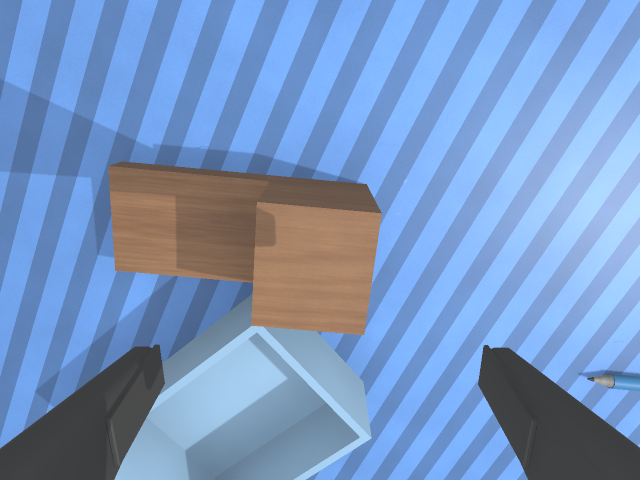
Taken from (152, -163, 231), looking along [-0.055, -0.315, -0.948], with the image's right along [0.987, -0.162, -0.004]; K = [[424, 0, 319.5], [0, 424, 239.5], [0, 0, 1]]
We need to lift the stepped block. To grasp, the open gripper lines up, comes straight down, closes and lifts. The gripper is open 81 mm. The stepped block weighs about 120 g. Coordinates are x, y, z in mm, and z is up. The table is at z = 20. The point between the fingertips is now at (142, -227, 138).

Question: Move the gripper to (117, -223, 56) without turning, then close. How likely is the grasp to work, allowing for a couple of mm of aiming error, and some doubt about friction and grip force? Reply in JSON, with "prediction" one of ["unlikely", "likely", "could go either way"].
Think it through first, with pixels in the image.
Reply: Open fingertips: (172, 251) and (356, 251)
Their height above the table: 36 mm
Way in: a finger hits the stepped block at (363, 255).
Answer: {"prediction": "unlikely"}
